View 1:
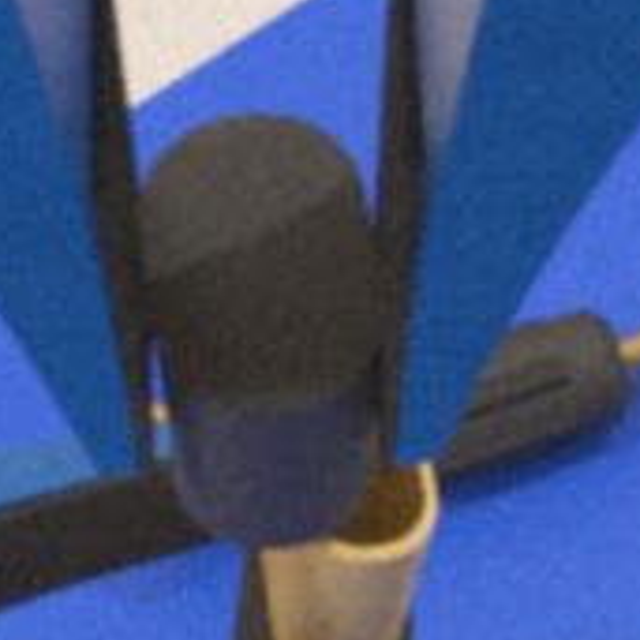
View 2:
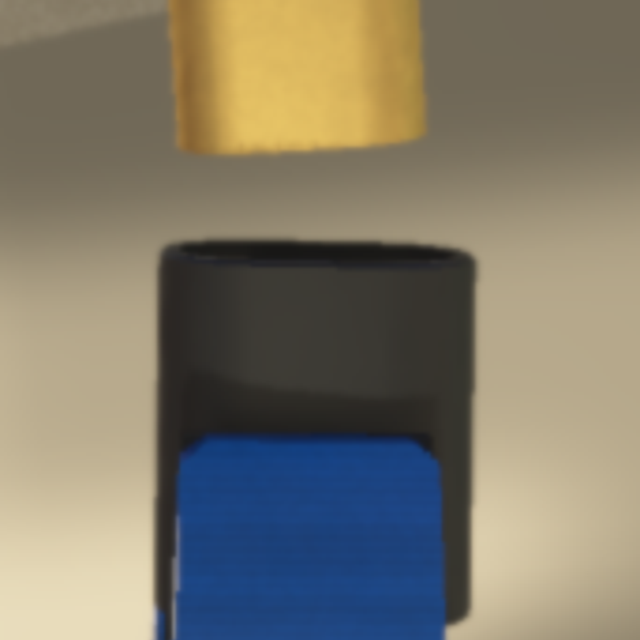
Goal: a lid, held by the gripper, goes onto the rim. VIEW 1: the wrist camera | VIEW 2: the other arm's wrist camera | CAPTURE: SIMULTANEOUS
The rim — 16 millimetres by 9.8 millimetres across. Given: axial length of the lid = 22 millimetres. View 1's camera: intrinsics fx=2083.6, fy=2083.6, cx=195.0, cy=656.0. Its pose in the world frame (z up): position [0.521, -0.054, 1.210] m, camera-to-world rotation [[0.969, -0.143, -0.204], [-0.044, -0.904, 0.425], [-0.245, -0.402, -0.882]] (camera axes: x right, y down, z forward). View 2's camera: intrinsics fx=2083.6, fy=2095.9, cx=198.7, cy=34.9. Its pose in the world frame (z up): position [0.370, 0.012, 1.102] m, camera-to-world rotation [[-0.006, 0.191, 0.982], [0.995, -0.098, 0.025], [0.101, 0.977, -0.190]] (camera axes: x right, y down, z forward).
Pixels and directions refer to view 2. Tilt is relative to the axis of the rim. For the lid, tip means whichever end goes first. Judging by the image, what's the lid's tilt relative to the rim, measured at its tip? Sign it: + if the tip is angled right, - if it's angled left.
5°

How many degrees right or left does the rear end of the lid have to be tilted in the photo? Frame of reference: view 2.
5° right.

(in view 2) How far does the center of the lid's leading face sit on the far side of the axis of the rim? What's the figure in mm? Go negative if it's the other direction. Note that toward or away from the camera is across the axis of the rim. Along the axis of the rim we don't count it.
-7.0

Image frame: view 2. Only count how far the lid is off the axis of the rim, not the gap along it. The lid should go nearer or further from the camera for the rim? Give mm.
Further, 7.0 mm.

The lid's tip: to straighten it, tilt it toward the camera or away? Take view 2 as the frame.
Toward, by 5°.

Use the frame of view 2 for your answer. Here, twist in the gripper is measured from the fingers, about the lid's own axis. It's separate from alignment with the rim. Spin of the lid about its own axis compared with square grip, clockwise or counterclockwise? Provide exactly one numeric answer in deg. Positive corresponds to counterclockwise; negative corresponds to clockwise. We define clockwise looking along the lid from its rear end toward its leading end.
6

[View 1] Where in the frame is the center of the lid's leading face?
x=265, y=417

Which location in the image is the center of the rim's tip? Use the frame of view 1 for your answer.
x=358, y=458

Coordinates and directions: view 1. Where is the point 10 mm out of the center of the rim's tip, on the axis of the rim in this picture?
x=375, y=384

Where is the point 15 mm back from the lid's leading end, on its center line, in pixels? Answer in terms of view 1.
x=262, y=313

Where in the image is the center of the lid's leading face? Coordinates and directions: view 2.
x=316, y=250

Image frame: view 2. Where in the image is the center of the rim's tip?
x=301, y=138

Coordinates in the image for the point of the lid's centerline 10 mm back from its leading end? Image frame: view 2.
x=314, y=412

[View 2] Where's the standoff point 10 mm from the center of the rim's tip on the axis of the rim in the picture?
x=311, y=290

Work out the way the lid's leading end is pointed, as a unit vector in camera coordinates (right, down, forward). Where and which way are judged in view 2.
[0.02, -1.00, 0.00]

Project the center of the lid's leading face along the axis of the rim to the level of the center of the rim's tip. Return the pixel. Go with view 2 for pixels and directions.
x=310, y=154

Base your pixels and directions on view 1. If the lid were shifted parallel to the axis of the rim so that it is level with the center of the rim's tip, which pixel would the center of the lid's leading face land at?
x=260, y=460
